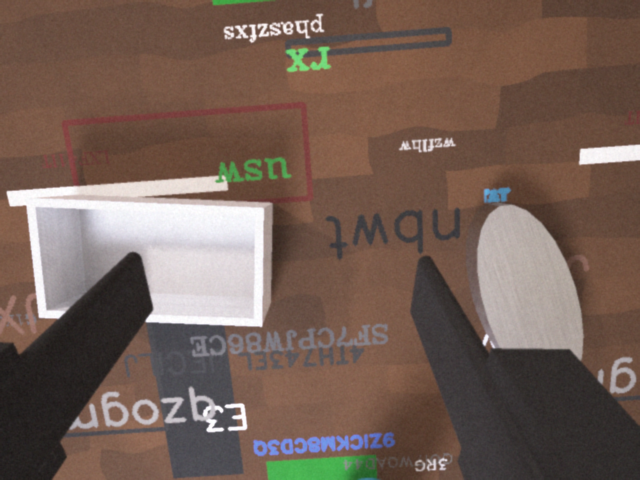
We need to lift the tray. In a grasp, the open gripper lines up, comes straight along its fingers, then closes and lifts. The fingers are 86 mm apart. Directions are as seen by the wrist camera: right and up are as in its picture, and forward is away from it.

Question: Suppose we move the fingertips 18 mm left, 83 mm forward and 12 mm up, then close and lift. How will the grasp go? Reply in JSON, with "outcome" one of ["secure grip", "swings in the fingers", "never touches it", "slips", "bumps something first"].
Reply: {"outcome": "secure grip"}
